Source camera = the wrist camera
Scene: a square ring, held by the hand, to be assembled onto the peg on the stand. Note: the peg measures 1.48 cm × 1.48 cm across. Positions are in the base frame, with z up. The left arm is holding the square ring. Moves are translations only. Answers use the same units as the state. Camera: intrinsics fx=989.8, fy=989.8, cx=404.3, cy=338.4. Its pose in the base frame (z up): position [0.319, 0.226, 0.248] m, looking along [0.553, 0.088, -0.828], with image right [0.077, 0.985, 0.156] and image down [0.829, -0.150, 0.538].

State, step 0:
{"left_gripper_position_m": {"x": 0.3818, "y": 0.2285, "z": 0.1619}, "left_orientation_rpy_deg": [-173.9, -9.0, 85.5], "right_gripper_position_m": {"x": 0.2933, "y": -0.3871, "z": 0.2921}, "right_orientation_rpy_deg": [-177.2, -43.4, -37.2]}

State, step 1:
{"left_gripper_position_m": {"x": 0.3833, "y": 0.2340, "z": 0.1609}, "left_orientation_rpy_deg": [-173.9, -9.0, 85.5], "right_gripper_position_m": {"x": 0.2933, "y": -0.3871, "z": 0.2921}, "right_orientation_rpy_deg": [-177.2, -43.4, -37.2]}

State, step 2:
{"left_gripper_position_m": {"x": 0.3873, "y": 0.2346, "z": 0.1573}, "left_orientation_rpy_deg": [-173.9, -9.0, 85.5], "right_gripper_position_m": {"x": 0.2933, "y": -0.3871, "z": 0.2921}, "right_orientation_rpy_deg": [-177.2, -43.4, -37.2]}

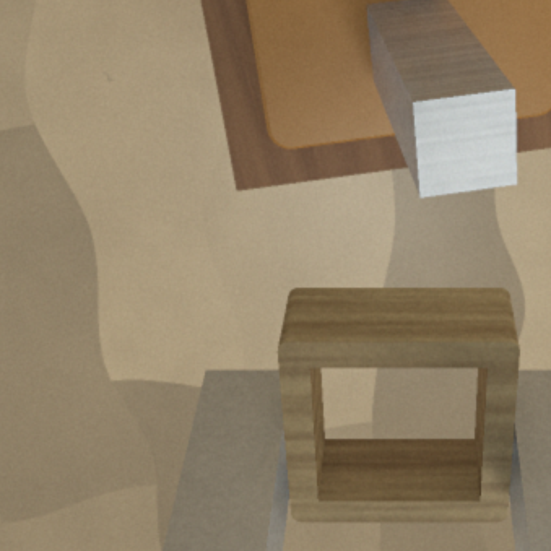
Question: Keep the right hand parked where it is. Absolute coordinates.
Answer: {"x": 0.2933, "y": -0.3871, "z": 0.2921}

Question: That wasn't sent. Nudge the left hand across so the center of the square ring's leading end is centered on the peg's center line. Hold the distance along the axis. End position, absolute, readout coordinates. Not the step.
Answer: {"x": 0.3779, "y": 0.2517, "z": 0.1573}
